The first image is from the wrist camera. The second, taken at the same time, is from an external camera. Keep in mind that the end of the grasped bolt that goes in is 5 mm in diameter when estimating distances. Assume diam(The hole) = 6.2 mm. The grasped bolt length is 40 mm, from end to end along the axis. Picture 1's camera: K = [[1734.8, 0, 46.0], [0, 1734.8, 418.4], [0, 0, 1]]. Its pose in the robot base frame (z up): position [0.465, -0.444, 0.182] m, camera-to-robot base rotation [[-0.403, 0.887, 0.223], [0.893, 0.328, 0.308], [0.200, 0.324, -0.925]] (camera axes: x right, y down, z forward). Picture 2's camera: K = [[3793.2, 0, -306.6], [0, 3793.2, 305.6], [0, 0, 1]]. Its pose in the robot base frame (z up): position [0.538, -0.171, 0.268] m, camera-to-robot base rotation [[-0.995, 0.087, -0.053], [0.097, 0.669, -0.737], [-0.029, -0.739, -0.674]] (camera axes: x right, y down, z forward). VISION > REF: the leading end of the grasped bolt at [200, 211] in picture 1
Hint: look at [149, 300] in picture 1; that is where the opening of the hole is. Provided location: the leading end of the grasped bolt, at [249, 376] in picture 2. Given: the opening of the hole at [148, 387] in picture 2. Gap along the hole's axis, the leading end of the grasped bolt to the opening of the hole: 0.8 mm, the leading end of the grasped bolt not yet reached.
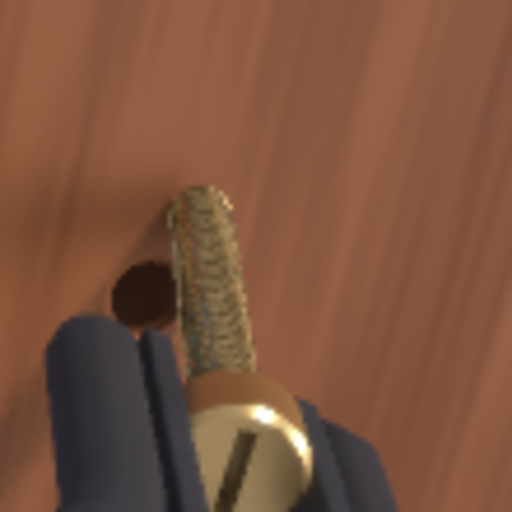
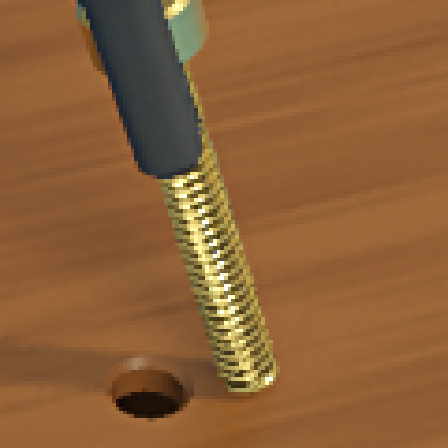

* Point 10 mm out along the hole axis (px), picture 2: [154, 298]
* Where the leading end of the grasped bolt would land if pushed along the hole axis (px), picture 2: [249, 382]

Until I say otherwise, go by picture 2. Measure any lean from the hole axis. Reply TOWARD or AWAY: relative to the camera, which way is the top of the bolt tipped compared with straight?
AWAY

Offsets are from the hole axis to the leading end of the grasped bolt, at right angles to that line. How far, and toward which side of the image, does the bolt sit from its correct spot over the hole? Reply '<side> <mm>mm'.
right 8.2mm

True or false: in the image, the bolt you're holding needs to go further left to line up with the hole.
True
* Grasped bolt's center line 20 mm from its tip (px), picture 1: [215, 326]
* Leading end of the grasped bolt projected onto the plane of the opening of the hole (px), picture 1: [197, 209]
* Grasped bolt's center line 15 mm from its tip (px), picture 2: [207, 237]

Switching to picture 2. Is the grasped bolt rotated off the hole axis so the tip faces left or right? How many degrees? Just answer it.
17° right

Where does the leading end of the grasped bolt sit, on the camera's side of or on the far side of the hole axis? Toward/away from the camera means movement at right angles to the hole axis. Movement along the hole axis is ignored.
Far side
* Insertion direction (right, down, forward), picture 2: [0.03, 0.74, 0.67]
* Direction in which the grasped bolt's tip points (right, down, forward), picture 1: [0.02, -0.51, 0.86]
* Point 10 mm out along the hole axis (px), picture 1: [182, 334]
